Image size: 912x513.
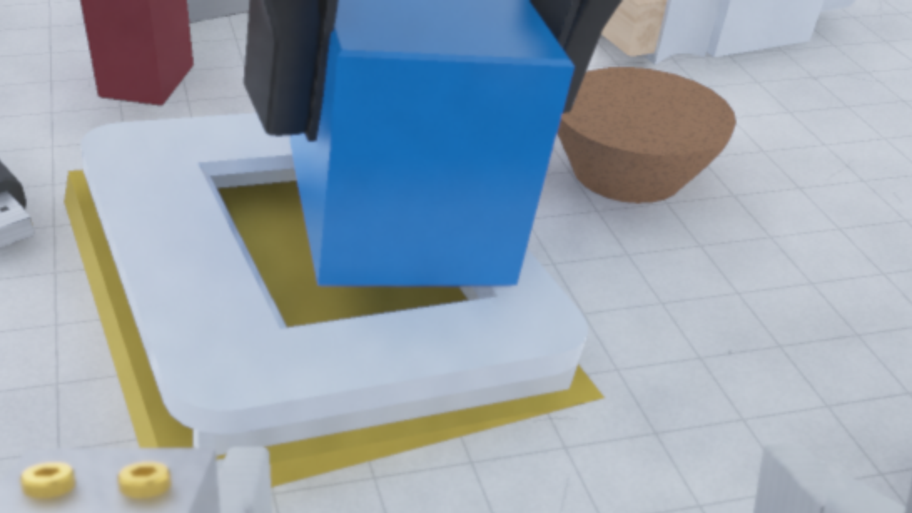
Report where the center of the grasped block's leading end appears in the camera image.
x=394, y=211

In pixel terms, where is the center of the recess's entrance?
x=339, y=225

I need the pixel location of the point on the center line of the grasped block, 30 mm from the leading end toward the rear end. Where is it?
x=416, y=58

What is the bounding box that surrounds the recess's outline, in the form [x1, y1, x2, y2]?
[209, 151, 483, 320]

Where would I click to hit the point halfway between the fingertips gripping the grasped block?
x=410, y=106

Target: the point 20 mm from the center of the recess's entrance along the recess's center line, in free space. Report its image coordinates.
x=349, y=126

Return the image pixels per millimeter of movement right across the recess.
5.3

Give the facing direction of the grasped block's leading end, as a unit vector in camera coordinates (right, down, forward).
[-0.11, 0.71, 0.70]

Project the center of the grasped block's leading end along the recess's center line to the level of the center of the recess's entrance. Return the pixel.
x=394, y=215

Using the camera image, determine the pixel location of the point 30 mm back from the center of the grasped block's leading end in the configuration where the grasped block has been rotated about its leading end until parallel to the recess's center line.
x=417, y=59

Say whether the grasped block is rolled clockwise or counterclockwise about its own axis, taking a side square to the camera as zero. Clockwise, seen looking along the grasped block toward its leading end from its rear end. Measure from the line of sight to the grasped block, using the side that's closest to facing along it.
counterclockwise

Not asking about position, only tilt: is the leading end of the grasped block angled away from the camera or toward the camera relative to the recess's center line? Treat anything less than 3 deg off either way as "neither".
neither

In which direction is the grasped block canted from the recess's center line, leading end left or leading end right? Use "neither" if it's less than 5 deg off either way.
neither

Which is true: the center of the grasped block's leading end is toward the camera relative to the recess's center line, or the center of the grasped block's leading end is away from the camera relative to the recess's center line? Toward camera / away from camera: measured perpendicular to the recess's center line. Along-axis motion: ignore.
away

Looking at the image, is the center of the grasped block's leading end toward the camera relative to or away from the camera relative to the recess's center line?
away

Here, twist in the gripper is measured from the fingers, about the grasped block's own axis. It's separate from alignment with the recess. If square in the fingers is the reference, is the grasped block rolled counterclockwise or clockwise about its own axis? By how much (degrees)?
clockwise, 12 deg

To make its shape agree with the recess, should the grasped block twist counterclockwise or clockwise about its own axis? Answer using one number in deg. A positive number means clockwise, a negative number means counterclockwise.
-12
